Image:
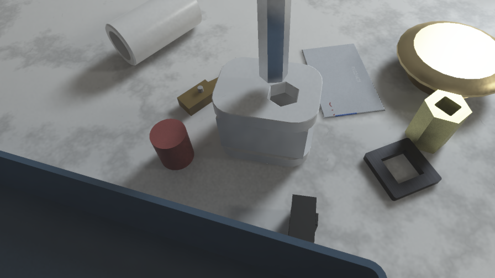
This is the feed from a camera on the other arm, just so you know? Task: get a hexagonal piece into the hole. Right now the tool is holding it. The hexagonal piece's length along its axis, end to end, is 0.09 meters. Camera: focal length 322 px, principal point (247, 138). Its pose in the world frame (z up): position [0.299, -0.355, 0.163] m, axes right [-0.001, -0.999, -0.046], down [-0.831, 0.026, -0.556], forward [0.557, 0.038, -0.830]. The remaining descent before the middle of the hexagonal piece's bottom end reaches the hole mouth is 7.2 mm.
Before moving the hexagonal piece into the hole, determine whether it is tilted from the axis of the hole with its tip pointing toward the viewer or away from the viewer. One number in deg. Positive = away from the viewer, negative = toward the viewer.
-9
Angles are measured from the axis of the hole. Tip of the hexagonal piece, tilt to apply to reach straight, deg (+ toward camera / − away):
-9°
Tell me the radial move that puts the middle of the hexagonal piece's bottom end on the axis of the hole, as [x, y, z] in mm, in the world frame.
[-5.2, -4.7, 0.0]
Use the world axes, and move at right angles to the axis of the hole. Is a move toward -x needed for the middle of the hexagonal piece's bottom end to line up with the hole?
Yes
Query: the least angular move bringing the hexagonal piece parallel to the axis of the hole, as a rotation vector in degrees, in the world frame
[0, -9, 0]
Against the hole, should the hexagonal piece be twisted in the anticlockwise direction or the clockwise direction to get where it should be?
anticlockwise
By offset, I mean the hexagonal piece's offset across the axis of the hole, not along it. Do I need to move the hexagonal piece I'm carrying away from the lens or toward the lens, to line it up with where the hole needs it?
I need to move it toward the lens.
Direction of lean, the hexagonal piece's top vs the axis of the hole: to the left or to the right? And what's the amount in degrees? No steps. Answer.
Left, 1°
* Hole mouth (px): (283, 93)
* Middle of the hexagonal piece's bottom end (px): (273, 76)
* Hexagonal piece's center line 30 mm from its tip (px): (274, 17)
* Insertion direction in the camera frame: [0.05, 0.56, 0.83]
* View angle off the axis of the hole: 42°
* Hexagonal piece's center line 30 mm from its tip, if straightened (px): (275, 23)
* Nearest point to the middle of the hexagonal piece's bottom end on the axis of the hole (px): (283, 83)
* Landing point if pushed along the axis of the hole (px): (273, 86)
